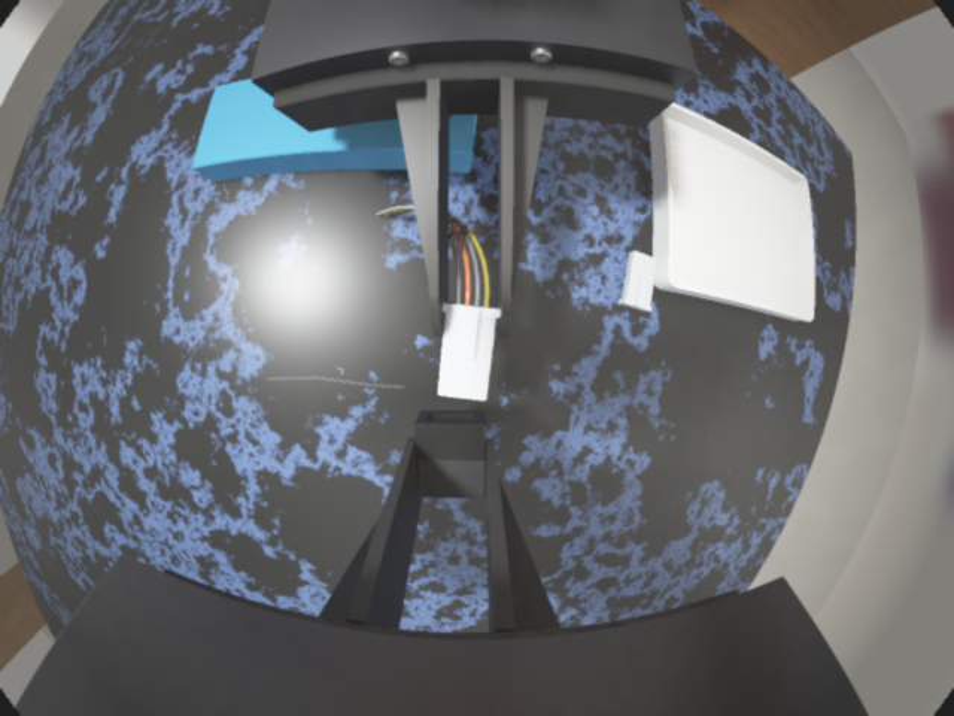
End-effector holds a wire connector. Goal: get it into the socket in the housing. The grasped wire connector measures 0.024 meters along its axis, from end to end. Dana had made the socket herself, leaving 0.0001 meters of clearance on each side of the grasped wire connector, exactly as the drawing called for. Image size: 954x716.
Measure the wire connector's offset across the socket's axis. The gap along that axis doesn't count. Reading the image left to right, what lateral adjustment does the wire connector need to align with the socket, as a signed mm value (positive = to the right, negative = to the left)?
-3.2 mm
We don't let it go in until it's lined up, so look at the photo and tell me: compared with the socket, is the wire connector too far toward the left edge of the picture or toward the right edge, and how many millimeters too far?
Toward the right edge, 3.2 mm
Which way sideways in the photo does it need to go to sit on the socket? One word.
left
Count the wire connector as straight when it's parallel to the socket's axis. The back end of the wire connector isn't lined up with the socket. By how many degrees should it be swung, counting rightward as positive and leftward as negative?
-6°
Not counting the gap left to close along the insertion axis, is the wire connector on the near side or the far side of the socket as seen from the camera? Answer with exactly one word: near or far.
near
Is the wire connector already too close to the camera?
Yes
